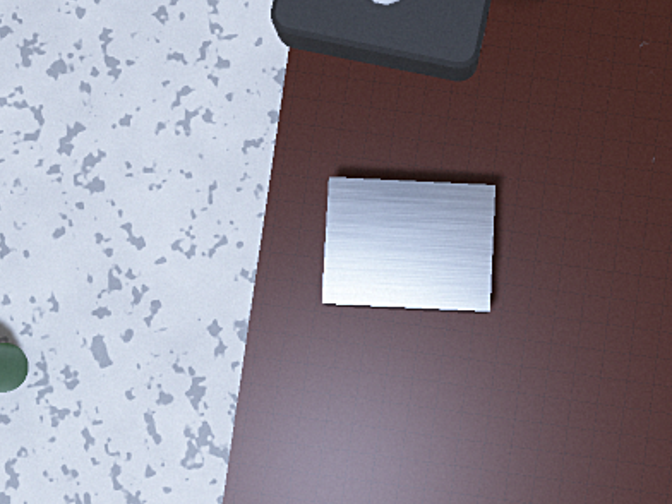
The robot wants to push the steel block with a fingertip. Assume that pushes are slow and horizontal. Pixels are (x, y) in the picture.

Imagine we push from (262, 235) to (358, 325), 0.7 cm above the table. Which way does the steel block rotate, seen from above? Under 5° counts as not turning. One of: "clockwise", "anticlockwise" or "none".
anticlockwise
